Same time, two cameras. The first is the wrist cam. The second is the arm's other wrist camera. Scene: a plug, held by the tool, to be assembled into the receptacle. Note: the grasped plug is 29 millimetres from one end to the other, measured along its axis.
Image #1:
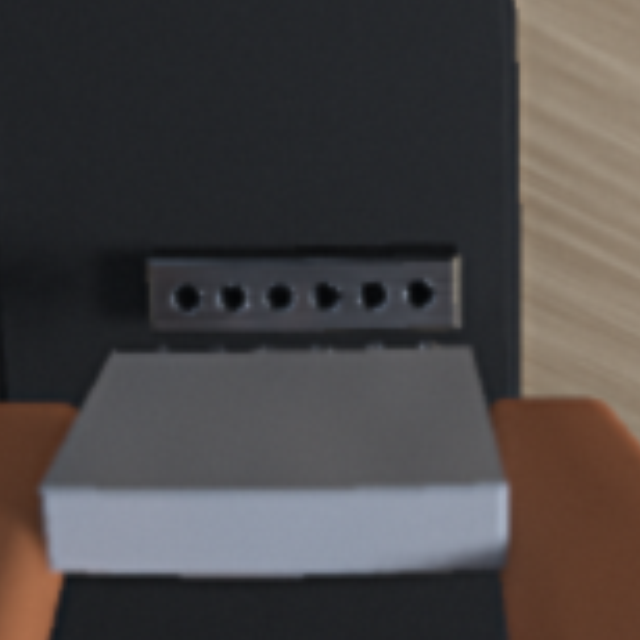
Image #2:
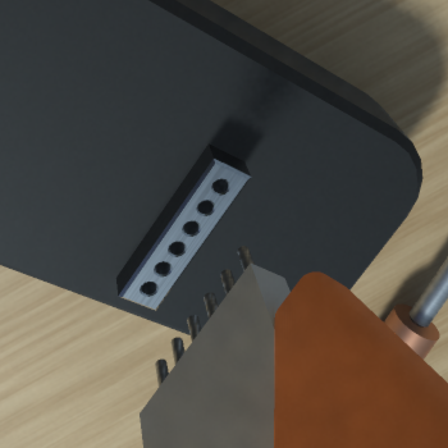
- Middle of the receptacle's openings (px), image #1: (303, 297)
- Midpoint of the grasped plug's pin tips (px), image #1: (295, 354)
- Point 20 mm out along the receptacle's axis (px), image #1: (291, 382)
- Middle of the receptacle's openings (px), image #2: (184, 239)
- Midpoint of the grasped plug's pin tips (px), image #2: (201, 308)
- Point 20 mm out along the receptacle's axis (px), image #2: (210, 343)
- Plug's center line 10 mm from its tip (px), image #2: (216, 370)
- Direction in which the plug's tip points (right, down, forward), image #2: [-0.25, -0.42, 0.87]
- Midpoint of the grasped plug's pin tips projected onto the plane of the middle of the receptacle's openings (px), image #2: (183, 239)
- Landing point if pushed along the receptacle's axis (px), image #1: (303, 298)
